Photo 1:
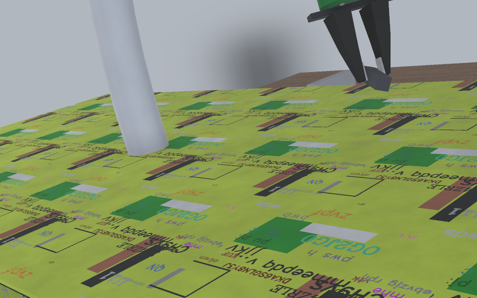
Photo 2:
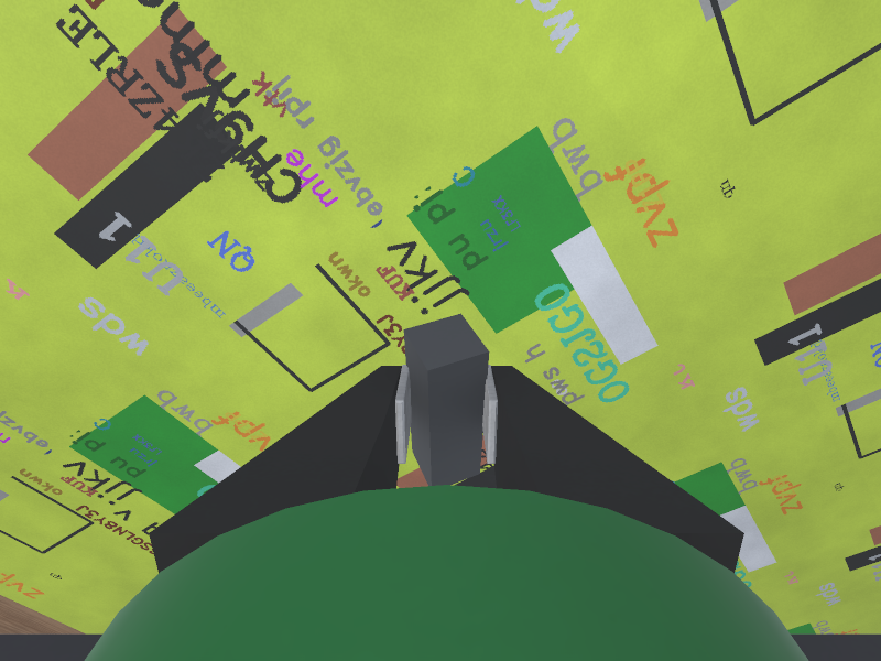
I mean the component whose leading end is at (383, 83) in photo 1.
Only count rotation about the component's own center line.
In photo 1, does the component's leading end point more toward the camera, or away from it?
Toward
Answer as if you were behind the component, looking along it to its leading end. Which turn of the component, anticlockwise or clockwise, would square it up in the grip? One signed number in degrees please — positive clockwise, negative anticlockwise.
24
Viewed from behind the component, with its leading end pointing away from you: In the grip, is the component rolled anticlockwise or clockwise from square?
Anticlockwise
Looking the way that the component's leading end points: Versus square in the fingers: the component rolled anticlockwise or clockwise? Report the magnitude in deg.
Anticlockwise, 24°
